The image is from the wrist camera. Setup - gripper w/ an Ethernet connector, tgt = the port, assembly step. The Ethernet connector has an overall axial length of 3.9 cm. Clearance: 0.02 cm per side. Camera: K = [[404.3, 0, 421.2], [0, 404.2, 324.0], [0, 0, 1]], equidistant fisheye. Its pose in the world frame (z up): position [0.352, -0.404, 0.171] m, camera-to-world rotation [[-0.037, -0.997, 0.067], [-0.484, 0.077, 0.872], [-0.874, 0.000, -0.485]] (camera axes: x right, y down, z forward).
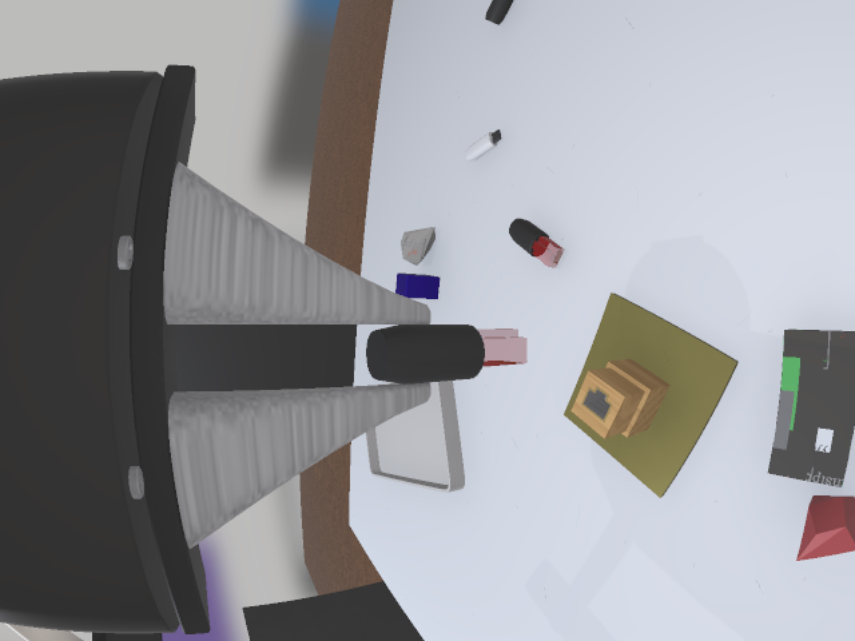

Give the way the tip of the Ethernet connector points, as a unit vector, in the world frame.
[0.00, 0.00, -1.00]
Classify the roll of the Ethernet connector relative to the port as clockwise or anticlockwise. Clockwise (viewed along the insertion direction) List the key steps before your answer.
Across its tip, its midline runs from (512, 365) to (512, 332)
Matched to the port, that would run from (507, 363) to (517, 334)
So it's rolled about 25° anticlockwise
So: anticlockwise
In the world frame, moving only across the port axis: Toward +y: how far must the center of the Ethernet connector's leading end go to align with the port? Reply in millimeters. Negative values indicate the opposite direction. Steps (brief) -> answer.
Move toward the bottom of the picture ≈ 21.4 mm, along [-0.99, -0.14, 0.00]
Move further from the camera ≈ 20.0 mm, along [-0.14, 0.99, 0.00]
y: 21.4 × -0.14 + 20.0 × 0.99 = 16.8 mm
So: +16.8
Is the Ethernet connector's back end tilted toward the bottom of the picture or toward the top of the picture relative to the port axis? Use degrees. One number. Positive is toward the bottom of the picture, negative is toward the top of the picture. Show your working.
Tip at (512, 349)
30 mm back along its center line: (413, 353)
If it were straight, that would be at (413, 353)
The difference has a component of 0.0 px toward the bottom of the picture
At about 4.38 px/mm, that's 0.0 / 4.38 = 0.0 mm
Its back end leans asin(0.0 / 30) = 0° that way
So: 0
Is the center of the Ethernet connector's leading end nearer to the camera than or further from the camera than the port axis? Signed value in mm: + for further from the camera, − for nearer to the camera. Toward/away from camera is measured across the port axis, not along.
-20.0
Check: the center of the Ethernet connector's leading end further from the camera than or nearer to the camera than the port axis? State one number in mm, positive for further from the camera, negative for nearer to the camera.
-20.0
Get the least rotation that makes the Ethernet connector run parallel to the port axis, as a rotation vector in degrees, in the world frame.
[0, 0, 0]
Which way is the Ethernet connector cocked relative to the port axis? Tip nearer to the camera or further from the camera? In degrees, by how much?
0°
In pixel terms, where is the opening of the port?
(596, 404)
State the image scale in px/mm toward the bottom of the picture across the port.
2.5
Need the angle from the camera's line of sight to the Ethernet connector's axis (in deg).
48
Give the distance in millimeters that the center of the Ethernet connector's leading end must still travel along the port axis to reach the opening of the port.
60.2 mm
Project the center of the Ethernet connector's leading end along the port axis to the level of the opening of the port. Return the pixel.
(630, 342)
